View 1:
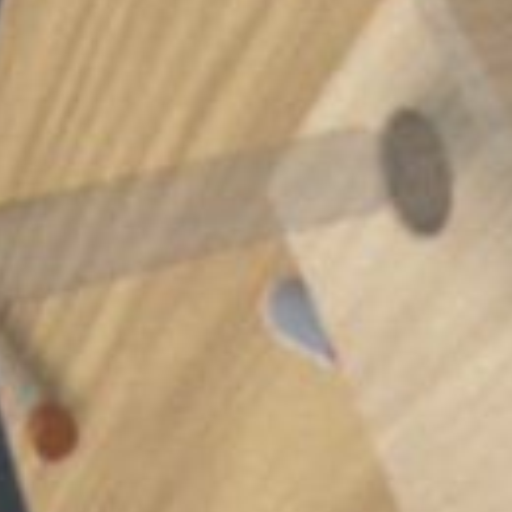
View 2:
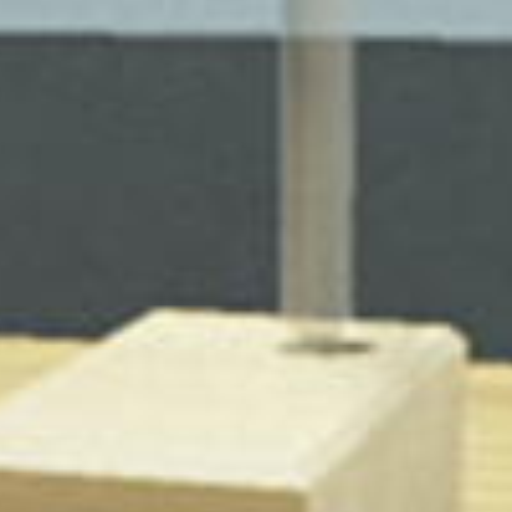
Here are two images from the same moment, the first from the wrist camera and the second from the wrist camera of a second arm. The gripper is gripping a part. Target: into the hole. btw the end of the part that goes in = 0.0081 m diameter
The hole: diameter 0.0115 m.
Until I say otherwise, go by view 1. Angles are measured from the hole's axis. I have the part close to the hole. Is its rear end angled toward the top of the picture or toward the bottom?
Bottom
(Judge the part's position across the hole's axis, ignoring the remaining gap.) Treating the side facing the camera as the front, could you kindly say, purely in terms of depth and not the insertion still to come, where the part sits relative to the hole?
Behind it
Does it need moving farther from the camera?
No.
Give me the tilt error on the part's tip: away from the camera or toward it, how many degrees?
Away from the camera, 5°
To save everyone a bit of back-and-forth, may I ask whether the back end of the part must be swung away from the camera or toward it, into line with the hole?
Away
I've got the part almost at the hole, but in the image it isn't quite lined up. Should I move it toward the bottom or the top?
bottom
